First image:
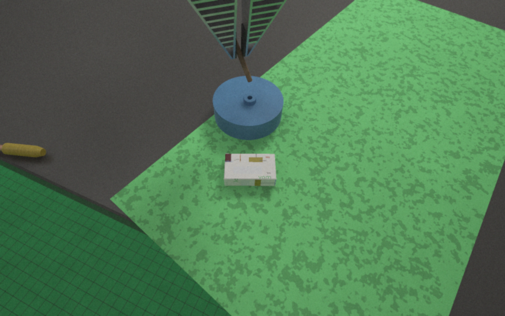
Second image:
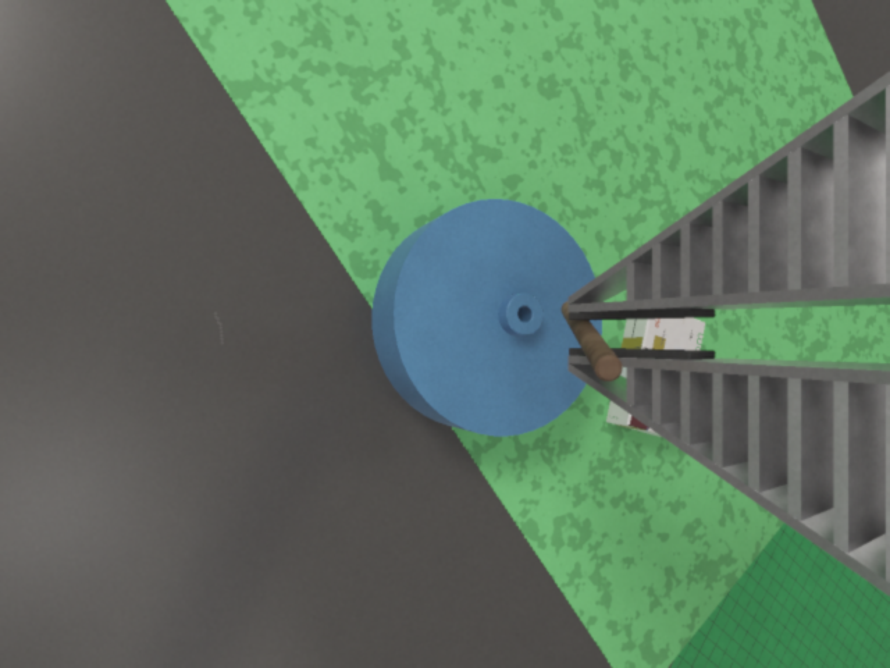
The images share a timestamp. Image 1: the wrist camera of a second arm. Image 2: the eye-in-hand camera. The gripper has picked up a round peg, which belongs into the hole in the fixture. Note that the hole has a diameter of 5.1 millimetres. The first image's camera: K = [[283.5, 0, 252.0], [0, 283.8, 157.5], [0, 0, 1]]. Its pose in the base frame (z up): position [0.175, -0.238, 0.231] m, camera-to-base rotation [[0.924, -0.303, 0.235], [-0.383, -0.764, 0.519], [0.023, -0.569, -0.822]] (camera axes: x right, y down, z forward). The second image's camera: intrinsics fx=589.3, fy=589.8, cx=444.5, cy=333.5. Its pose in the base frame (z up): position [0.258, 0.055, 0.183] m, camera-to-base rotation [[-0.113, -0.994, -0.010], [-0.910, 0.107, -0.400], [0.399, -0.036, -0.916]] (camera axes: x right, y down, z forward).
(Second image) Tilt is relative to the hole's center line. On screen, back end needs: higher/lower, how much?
Higher, 11°
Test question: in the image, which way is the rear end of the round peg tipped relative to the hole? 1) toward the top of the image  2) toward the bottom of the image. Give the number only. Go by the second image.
2
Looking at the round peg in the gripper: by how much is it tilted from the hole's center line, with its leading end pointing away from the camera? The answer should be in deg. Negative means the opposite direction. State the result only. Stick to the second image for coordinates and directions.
+30
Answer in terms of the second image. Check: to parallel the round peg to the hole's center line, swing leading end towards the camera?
Yes
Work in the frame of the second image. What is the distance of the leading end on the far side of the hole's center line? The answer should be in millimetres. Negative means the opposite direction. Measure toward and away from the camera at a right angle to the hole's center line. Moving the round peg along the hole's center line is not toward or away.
+0.8
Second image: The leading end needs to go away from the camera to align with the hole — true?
No
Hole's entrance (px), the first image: [249, 97]
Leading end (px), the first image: [250, 81]
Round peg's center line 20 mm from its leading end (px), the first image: [242, 61]
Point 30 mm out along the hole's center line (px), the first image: [250, 73]
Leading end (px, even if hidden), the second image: [569, 309]
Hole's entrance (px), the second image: [525, 314]
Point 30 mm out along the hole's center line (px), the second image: [586, 306]
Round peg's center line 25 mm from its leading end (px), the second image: [582, 328]
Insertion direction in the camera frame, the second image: [-0.40, 0.04, 0.92]
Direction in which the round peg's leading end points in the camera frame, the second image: [0.08, -0.22, 0.97]
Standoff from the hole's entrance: 21.5 mm
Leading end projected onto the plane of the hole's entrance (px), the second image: [528, 314]
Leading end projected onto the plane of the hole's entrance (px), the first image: [250, 98]
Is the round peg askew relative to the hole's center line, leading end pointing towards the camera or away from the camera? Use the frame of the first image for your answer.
Towards
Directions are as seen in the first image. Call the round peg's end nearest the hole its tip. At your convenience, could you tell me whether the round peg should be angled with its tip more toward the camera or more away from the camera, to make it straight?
Away
